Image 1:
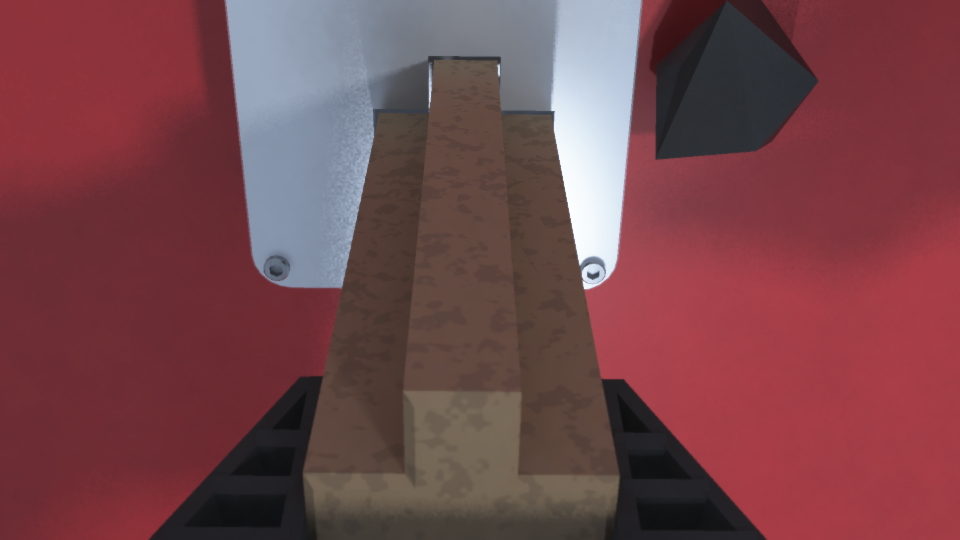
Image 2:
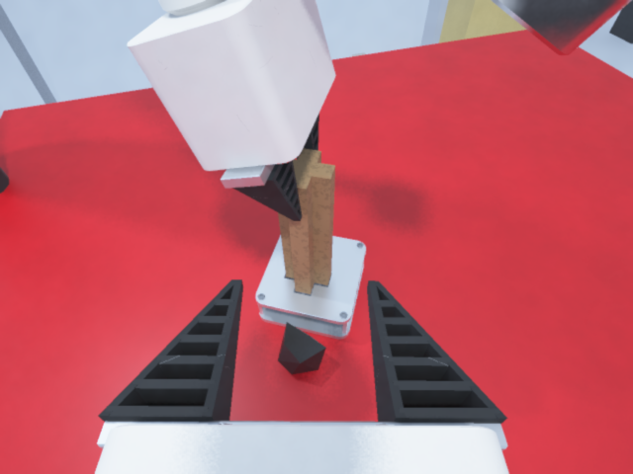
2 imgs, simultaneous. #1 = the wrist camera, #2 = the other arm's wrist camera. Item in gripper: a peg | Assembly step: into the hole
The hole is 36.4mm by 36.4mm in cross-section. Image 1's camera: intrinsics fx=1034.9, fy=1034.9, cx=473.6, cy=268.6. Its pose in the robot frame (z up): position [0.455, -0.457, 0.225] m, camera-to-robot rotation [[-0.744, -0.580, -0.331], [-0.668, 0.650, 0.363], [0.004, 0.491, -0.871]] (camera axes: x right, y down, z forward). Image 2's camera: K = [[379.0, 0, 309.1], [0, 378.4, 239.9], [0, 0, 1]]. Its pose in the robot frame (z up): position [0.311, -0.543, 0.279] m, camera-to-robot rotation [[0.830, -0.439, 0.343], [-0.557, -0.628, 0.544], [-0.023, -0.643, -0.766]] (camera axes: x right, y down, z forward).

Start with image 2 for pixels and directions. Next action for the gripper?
It's lined up and straight, so guide it straight in.
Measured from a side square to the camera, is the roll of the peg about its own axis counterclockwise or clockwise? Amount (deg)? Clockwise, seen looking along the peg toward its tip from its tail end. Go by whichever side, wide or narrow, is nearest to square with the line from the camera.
Clockwise, 17 deg
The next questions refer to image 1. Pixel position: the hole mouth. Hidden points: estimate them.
(463, 143)
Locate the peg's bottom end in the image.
(464, 140)
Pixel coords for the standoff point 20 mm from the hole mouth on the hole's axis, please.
(463, 184)
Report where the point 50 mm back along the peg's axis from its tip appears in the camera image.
(463, 259)
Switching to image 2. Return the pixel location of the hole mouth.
(308, 275)
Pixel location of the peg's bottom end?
(308, 275)
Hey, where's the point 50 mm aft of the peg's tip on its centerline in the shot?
(307, 234)
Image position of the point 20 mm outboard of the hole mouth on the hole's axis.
(307, 260)
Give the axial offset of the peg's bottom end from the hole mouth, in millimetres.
0.2 mm
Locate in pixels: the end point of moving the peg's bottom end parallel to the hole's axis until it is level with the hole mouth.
(308, 275)
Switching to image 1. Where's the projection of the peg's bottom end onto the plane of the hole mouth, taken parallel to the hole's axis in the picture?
(464, 139)
